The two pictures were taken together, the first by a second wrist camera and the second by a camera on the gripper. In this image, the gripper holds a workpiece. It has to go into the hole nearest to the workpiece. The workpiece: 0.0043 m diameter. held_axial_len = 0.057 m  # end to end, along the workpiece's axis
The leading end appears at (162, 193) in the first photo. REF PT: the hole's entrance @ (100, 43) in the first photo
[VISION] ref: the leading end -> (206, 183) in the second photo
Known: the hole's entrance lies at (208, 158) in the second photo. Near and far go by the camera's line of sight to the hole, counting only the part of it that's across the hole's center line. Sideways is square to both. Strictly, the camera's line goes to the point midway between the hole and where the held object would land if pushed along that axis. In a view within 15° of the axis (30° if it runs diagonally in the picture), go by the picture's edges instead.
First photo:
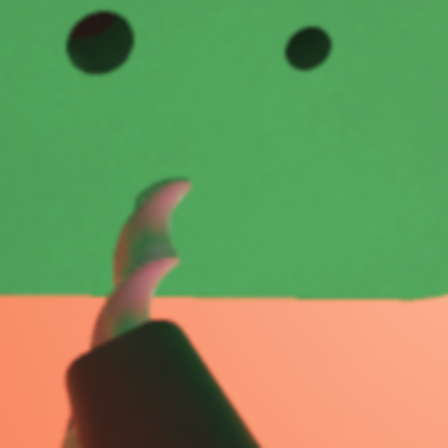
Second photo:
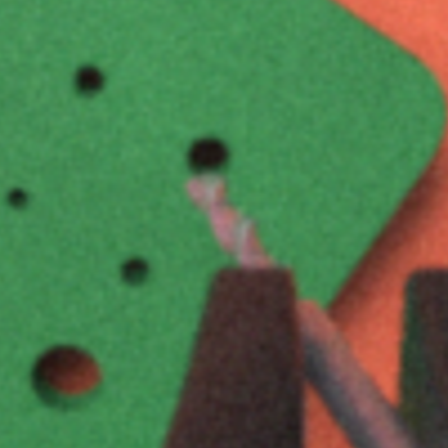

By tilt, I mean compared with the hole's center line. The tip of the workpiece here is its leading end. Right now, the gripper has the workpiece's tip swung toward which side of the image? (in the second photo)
Left

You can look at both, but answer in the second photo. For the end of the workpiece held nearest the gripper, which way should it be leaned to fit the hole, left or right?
left

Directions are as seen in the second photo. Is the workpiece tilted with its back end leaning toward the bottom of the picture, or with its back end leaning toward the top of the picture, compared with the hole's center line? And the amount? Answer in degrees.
9 deg down

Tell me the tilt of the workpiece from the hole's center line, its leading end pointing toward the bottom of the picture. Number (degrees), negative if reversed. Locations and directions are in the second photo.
-9

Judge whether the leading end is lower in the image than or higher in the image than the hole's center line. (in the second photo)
higher

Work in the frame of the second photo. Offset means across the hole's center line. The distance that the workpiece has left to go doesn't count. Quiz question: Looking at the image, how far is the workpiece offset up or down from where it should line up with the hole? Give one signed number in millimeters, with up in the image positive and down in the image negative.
+1.5 mm
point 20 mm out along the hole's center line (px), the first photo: (150, 168)
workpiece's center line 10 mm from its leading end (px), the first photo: (144, 264)
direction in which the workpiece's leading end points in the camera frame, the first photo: [0.22, -0.61, 0.76]
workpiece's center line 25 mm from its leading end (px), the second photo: (277, 287)
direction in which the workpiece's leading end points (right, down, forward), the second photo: [-0.26, -0.49, 0.83]
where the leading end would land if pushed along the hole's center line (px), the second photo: (208, 145)
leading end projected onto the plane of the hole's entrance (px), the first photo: (108, 59)
